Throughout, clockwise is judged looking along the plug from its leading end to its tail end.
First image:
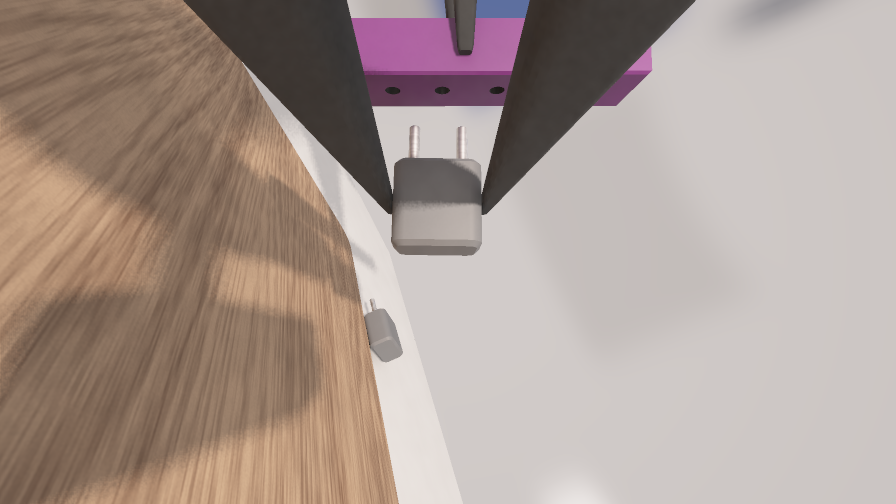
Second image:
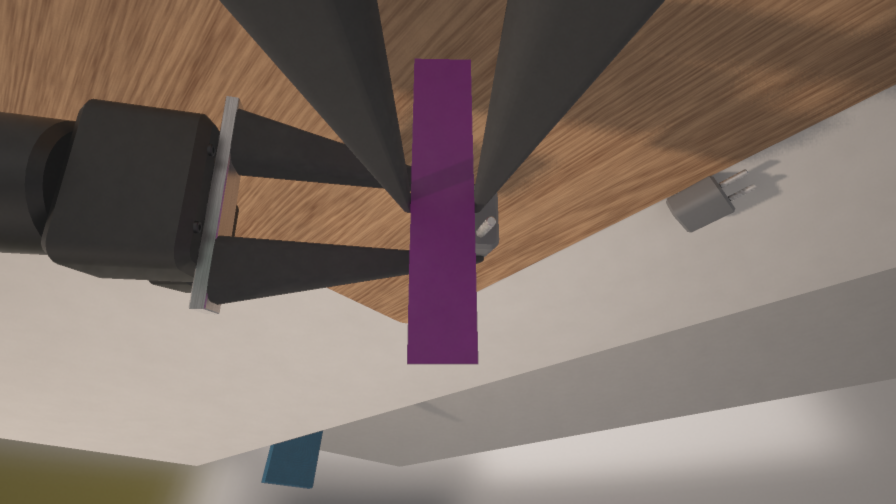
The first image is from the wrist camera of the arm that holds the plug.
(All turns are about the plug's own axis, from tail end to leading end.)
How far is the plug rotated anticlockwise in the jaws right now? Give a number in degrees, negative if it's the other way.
0
